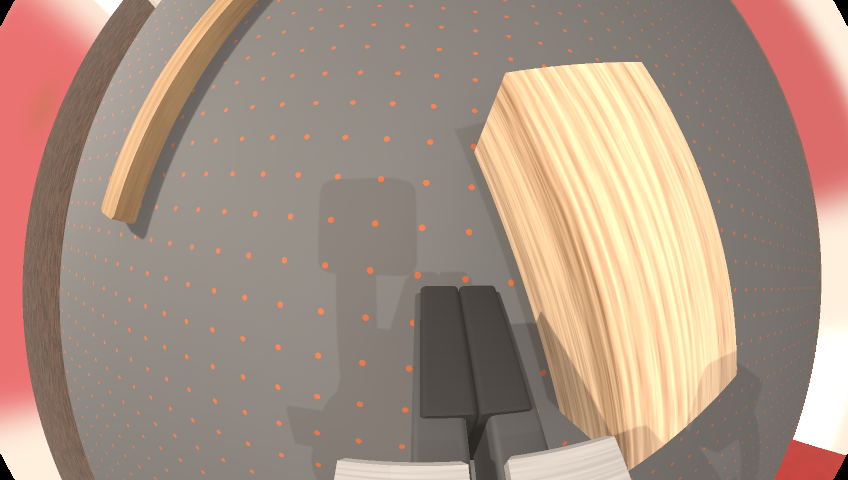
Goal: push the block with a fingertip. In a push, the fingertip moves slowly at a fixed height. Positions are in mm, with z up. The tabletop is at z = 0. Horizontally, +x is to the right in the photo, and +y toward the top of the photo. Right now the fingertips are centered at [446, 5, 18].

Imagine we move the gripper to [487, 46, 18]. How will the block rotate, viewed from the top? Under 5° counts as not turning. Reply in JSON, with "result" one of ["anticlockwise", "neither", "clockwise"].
{"result": "clockwise"}

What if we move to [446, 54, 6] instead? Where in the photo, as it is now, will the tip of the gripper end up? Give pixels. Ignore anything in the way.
[449, 174]

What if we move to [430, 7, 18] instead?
[401, 313]

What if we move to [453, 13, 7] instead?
[471, 291]

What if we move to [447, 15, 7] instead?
[453, 283]
